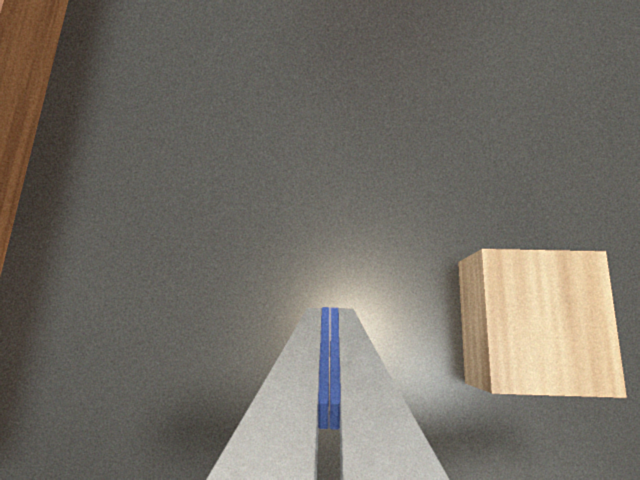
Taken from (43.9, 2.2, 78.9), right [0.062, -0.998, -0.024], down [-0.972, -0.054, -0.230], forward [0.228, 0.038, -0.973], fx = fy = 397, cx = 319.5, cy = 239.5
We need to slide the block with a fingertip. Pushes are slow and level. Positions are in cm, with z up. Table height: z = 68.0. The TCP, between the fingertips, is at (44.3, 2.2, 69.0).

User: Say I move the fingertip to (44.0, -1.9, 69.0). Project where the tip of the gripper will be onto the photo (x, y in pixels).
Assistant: (499, 342)

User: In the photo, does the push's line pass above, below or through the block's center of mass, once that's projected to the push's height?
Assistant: Below it

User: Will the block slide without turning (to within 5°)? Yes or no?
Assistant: No
